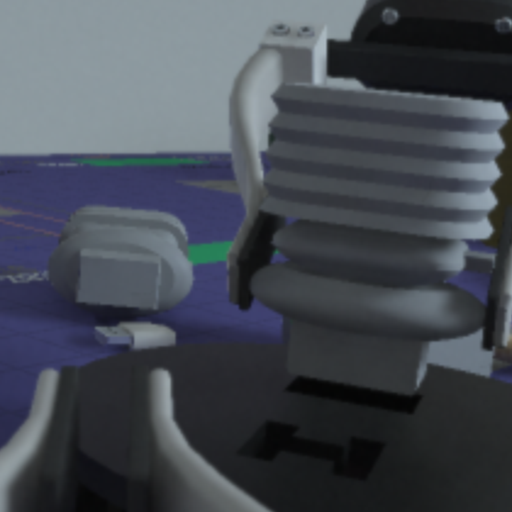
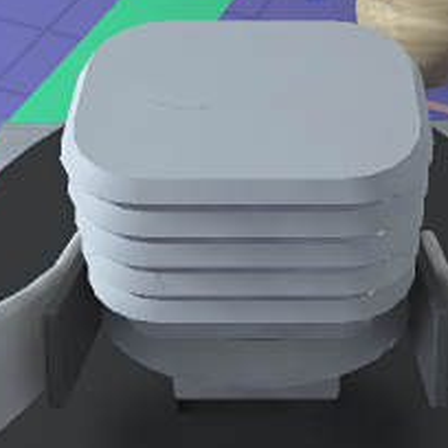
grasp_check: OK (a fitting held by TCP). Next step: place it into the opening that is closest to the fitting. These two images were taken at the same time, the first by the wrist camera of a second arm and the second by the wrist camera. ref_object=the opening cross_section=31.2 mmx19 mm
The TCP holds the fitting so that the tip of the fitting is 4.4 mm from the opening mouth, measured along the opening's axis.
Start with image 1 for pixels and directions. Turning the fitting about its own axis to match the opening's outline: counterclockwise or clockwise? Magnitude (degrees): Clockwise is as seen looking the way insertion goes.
0.0 degrees
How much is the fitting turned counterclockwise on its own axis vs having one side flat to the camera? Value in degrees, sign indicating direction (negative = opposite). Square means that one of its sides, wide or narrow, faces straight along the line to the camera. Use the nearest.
-8.3
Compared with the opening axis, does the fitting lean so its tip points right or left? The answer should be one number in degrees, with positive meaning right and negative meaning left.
0.0
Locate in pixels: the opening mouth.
[354, 393]
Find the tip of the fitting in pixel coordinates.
[356, 375]
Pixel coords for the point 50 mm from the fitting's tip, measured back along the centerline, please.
[381, 172]
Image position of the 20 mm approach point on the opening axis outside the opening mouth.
[364, 313]
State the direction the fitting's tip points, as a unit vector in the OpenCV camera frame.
[-0.09, 0.98, 0.16]
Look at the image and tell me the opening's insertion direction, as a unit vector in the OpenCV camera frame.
[-0.09, 0.98, 0.16]
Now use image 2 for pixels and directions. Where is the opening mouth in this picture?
[258, 371]
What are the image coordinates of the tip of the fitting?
[258, 358]
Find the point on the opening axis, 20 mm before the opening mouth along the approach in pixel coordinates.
[256, 311]
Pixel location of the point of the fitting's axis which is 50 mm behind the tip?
[251, 182]
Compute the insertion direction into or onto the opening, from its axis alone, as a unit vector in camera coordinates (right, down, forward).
[0.00, 0.74, 0.68]
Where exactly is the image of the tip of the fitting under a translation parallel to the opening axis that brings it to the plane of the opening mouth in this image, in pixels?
[258, 371]
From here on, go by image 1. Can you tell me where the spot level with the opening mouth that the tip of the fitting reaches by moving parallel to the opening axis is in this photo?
[354, 393]
